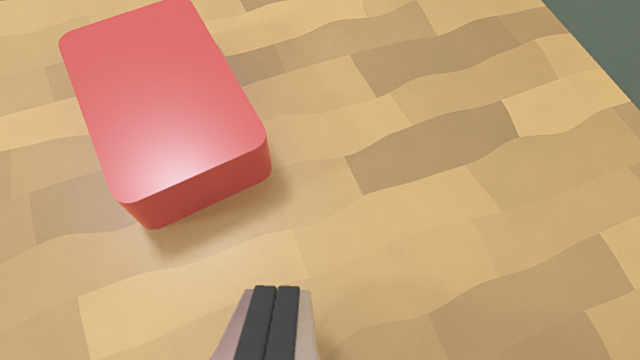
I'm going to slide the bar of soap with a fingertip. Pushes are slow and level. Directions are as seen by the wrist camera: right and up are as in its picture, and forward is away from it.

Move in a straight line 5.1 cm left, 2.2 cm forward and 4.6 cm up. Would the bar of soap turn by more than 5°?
Yes.

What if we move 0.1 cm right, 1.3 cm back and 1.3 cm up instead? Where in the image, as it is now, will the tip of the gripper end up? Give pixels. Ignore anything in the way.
[277, 294]

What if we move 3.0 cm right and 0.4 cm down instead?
[378, 337]

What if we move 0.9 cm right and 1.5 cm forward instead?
[310, 309]

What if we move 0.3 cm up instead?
[277, 315]
